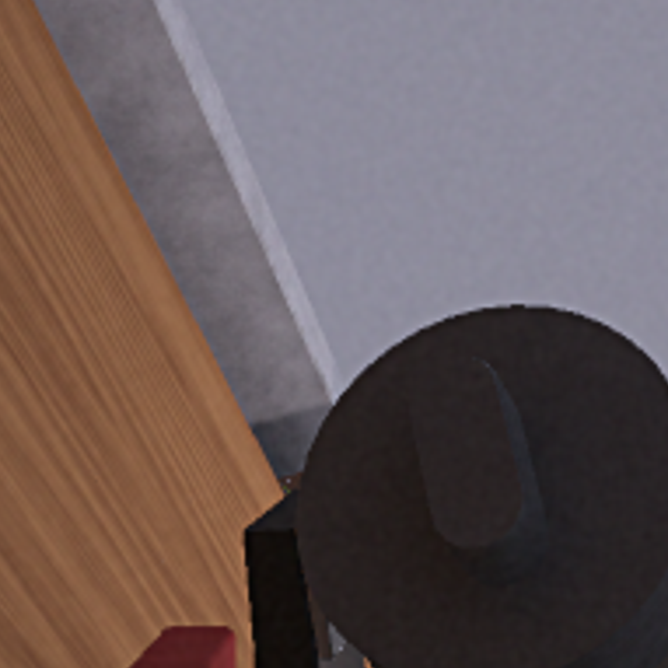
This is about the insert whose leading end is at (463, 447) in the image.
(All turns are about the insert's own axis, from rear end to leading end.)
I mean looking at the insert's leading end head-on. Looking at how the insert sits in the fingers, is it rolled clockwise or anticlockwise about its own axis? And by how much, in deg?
Anticlockwise, 15°

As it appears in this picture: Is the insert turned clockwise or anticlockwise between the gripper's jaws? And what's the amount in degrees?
Anticlockwise, 15°

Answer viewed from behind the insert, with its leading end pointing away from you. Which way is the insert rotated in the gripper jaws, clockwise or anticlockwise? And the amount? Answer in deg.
Clockwise, 15°

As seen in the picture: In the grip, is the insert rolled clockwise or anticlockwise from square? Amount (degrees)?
Anticlockwise, 15°
